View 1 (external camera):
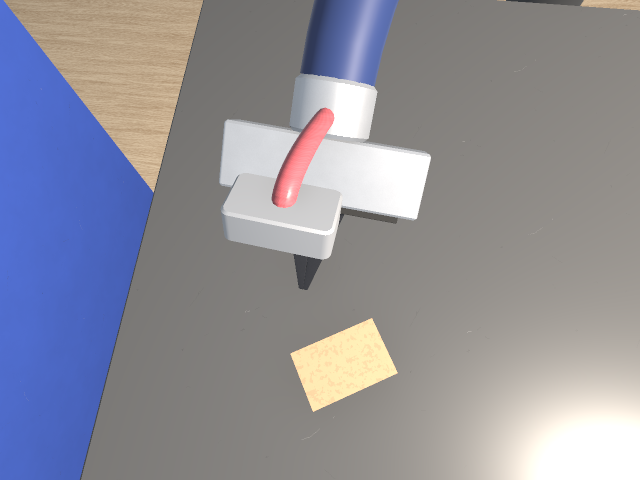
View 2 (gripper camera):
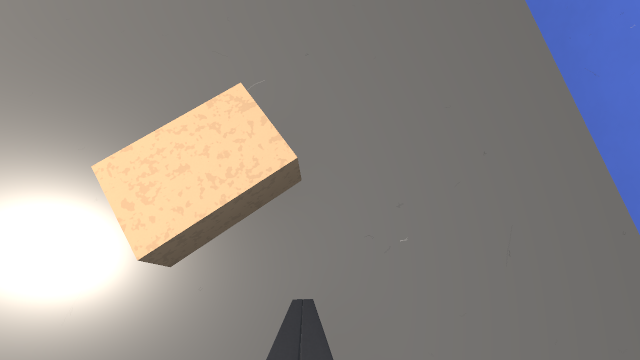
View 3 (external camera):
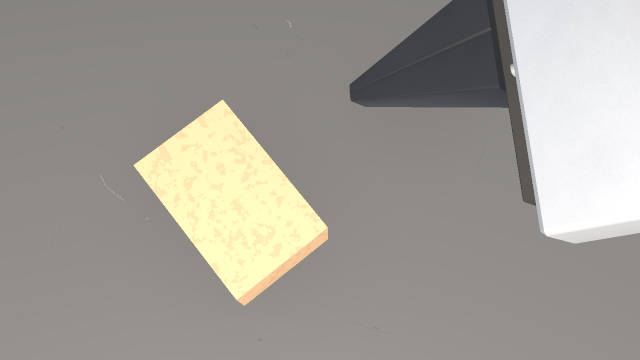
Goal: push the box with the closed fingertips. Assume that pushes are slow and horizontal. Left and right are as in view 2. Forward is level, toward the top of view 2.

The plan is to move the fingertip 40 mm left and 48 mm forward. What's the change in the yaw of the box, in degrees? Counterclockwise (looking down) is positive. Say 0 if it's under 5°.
0
